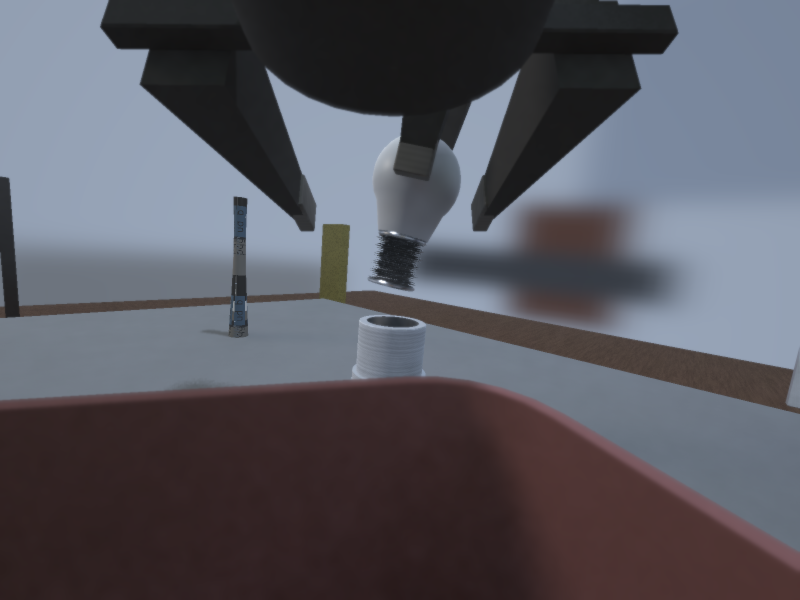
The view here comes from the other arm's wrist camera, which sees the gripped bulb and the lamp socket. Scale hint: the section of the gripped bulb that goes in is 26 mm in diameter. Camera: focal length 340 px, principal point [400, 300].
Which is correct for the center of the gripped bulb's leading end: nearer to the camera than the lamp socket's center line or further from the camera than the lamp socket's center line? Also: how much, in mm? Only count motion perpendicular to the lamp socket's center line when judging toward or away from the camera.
Unclear from this view: probably between 6.0 mm nearer and 6.0 mm further. I'd look again from closer, or from another side.
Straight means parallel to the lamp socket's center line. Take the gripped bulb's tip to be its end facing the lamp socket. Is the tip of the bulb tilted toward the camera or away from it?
toward
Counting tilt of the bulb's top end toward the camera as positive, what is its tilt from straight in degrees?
-2°
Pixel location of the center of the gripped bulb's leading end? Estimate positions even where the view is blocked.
[390, 285]
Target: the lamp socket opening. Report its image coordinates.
[392, 321]
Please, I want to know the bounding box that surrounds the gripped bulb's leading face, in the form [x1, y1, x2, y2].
[368, 280, 412, 291]
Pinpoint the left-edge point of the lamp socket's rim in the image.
[366, 319]
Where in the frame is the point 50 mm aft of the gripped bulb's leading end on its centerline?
[414, 189]
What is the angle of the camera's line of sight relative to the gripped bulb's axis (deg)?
86°
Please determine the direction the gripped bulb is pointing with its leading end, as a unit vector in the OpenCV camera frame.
[-0.24, 0.97, 0.10]
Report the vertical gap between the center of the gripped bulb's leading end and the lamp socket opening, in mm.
18.8 mm
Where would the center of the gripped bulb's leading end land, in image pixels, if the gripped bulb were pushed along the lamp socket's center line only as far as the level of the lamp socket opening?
[387, 321]
